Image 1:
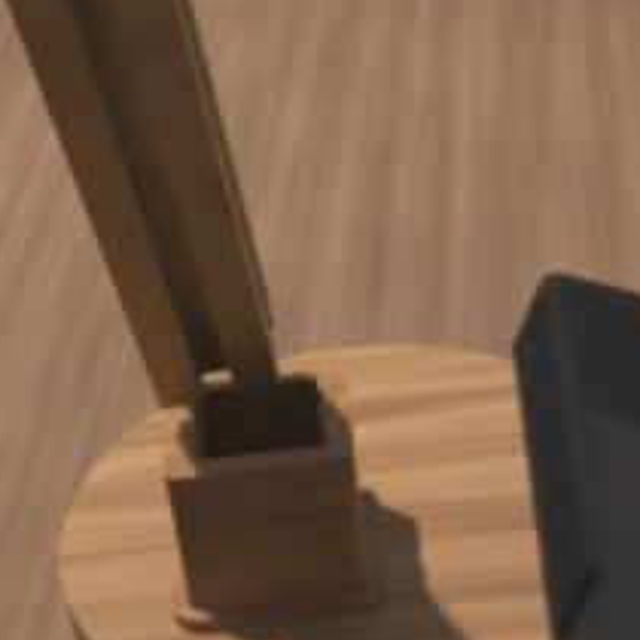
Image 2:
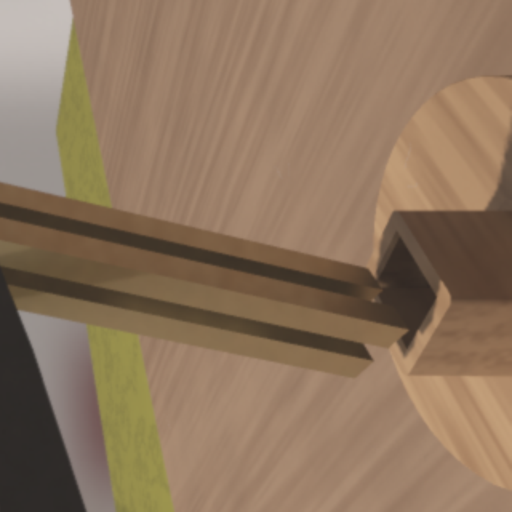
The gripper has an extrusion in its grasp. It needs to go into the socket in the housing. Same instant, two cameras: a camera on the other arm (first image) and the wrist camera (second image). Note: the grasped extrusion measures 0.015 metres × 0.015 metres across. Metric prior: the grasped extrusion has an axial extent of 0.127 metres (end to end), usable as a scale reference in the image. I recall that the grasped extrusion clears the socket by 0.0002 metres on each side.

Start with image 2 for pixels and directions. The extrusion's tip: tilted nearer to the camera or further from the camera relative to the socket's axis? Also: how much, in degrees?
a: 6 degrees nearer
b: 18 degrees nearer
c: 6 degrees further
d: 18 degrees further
d
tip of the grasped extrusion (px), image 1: [216, 350]
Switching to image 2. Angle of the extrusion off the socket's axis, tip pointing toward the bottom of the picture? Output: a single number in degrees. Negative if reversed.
+10
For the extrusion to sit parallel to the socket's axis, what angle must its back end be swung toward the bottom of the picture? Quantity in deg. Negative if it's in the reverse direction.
+10
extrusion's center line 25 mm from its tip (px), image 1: [174, 220]
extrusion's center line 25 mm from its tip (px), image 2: [249, 298]
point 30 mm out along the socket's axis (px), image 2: [239, 291]
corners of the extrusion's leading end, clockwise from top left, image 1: [153, 314], [269, 294], [281, 388], [161, 409]
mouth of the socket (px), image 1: [257, 414]
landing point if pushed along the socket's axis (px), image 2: [402, 323]
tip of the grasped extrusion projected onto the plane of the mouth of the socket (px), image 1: [224, 399]
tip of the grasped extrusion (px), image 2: [361, 322]
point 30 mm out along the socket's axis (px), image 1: [225, 202]
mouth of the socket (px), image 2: [400, 292]
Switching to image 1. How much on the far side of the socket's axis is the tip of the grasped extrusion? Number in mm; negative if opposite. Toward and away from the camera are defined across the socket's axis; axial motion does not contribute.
+4.5
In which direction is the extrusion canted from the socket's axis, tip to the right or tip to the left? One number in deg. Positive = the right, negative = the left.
+5
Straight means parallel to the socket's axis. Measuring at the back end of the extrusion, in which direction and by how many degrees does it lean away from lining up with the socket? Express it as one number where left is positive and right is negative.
+5°
